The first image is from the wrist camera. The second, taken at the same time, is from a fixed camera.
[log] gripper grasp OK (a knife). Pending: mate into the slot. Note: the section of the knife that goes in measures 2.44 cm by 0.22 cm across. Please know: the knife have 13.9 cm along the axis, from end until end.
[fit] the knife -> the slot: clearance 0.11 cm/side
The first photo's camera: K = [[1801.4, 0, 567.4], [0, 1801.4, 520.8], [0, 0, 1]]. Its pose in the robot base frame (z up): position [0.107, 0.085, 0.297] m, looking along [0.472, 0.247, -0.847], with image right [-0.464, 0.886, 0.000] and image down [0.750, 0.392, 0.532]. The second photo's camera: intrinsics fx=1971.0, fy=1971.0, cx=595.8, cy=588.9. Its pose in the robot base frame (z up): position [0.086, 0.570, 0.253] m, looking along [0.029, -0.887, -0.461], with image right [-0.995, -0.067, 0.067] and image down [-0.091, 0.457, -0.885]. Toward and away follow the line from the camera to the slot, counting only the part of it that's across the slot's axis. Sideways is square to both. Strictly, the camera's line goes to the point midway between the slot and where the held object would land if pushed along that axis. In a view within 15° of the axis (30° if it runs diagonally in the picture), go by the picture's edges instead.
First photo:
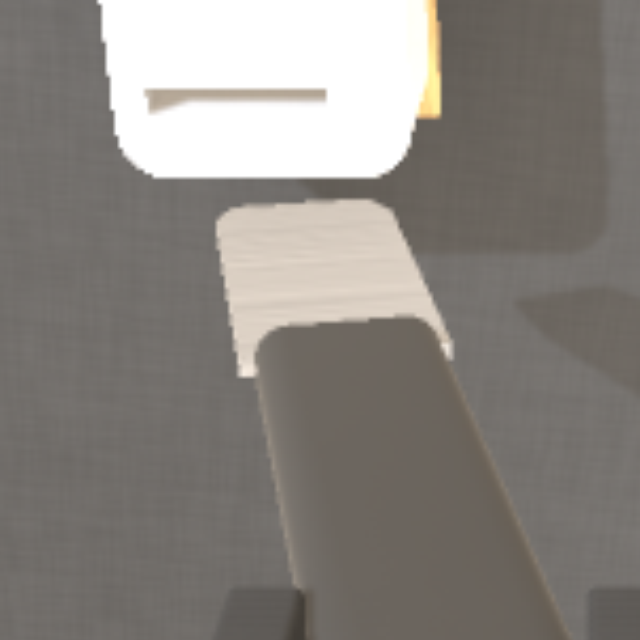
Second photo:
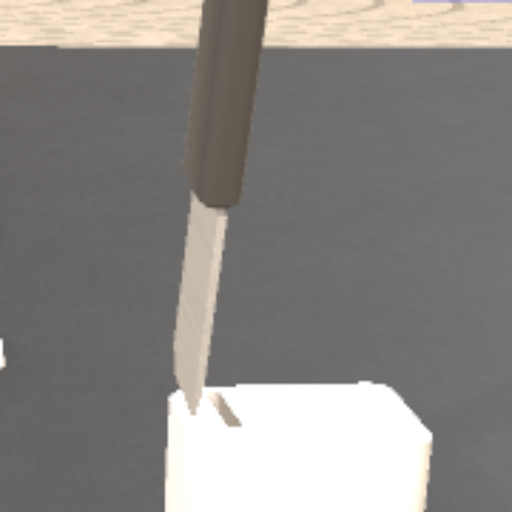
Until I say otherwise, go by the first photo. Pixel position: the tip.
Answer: (299, 206)

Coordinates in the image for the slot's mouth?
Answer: (237, 100)

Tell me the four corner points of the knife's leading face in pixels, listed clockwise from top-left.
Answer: (231, 207), (366, 198), (366, 205), (232, 214)

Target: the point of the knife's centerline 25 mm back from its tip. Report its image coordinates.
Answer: (316, 262)

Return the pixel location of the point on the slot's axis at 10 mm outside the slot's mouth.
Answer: (225, 119)

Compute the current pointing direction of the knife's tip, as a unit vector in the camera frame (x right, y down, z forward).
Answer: [-0.22, -0.45, 0.87]

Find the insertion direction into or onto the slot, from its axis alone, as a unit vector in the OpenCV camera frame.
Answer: [0.00, -0.47, 0.88]

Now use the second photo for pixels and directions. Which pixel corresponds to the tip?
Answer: (184, 394)

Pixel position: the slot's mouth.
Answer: (223, 409)

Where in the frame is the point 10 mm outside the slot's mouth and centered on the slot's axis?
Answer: (225, 374)

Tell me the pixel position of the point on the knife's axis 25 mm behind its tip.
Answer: (195, 312)

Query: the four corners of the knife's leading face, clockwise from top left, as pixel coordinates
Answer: (174, 374), (179, 374), (195, 415), (190, 415)

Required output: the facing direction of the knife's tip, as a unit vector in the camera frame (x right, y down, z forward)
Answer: [-0.23, 0.77, 0.59]

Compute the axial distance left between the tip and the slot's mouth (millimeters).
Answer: 8.2

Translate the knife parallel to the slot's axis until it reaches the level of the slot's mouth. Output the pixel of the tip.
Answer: (183, 423)

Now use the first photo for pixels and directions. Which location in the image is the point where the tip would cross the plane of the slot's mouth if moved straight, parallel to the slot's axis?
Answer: (306, 189)

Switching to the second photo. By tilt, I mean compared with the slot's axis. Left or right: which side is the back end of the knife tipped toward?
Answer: Right

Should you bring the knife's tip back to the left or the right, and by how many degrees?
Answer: The right, 4°

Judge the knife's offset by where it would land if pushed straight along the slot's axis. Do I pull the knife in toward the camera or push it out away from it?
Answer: Push it out away from the camera, 12.2 mm.

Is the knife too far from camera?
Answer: No

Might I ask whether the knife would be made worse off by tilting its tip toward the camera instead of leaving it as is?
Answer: No
